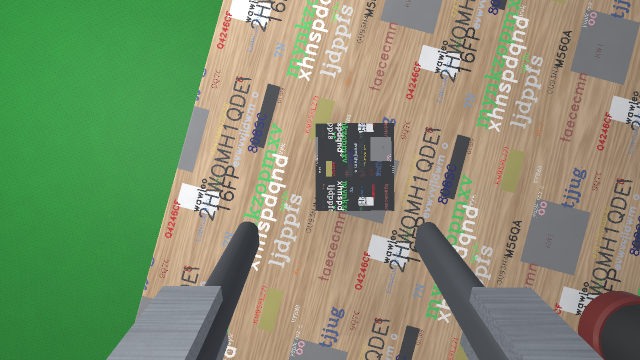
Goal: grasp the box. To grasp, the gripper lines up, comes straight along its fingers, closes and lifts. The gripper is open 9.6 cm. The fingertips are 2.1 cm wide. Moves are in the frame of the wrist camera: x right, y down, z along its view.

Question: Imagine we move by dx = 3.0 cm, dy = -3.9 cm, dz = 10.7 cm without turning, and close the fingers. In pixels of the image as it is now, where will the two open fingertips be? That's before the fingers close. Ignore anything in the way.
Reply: (312, 175) and (408, 176)

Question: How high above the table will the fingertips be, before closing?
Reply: 3.7 cm

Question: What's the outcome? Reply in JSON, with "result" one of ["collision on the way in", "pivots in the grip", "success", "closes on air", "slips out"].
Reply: {"result": "success"}

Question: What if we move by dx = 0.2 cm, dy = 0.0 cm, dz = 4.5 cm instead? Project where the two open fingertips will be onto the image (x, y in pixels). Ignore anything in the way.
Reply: (274, 224) and (398, 225)

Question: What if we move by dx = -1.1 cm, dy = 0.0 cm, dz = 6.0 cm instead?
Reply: (261, 221) and (377, 222)

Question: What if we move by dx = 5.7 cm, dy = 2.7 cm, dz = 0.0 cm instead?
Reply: (352, 280) and (508, 281)

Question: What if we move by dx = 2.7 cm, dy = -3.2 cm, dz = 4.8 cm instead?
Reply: (307, 183) and (429, 183)
